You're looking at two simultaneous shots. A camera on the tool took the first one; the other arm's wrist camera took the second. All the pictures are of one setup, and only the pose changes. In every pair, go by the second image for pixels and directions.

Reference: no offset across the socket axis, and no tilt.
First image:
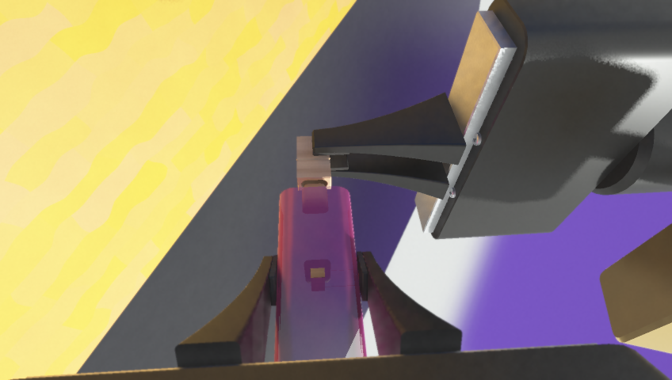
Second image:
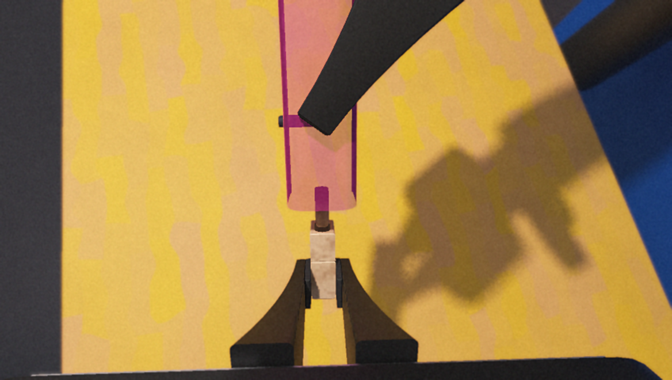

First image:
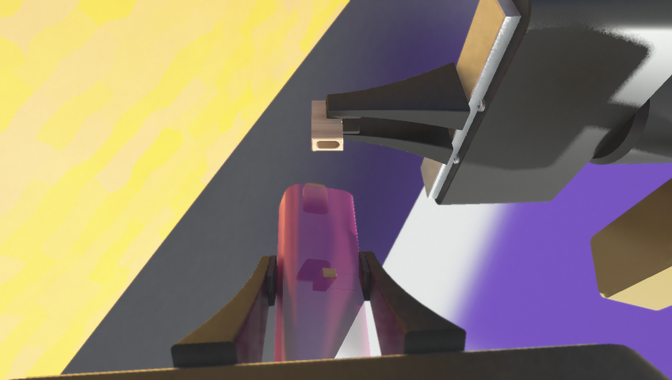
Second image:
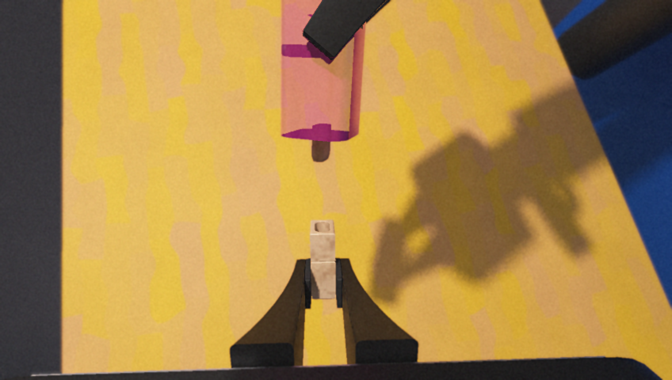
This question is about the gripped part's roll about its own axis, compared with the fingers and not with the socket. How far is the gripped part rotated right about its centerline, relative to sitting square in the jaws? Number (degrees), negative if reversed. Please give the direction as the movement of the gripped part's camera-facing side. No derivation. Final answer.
-18
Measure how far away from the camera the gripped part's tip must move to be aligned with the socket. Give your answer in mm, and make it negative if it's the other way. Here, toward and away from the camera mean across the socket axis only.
-5.3
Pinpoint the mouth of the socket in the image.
[322, 226]
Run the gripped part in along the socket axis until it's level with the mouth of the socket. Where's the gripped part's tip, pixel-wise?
[321, 221]
